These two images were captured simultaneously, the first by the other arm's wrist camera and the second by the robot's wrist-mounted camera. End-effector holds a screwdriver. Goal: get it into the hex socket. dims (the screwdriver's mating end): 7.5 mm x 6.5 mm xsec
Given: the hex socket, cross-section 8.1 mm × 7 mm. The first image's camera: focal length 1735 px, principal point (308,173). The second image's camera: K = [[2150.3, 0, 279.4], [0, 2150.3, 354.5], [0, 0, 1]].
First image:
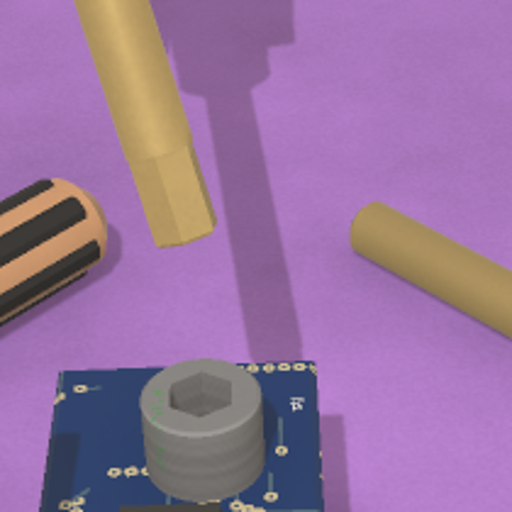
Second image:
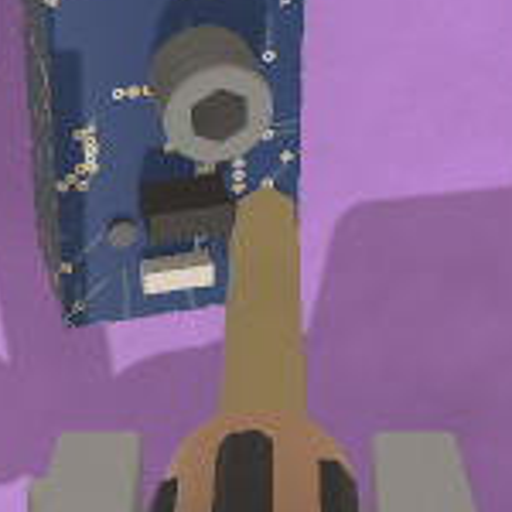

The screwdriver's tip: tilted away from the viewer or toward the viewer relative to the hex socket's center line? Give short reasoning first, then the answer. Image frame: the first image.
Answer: If it were straight, the screwdriver would be seen about 56° from end-on
It's seen about 78° from end-on
Its tail end leans 78 - 56 = 22° away from the viewer, so its tip points toward the viewer
=> toward
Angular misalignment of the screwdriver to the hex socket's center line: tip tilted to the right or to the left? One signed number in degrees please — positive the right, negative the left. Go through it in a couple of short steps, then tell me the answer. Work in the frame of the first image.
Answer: Tip at (188,237)
20 mm back along its center line: (130,59)
If it were straight, that would be at (175,73)
The difference has a component of 44.7 px to the left
At about 9.79 px/mm, that's 44.7 / 9.79 = 4.6 mm
Its tail end leans asin(4.6 / 20) = 13° that way, so its tip points to the right
=> 13
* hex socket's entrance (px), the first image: (200,394)
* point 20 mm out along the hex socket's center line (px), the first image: (189,249)
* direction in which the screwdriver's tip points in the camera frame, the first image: [0.29, 0.94, 0.19]
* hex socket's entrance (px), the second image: (220,116)
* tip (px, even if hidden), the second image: (265,215)
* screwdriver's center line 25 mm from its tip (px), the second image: (264,279)
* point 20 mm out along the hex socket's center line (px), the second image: (262,207)
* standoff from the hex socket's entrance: 21.5 mm
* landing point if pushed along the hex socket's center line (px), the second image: (219,116)
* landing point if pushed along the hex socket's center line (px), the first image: (200,394)
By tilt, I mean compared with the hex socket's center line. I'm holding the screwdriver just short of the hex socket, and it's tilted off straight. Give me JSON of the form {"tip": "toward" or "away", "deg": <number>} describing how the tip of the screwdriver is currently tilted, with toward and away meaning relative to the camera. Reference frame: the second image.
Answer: {"tip": "away", "deg": 24}
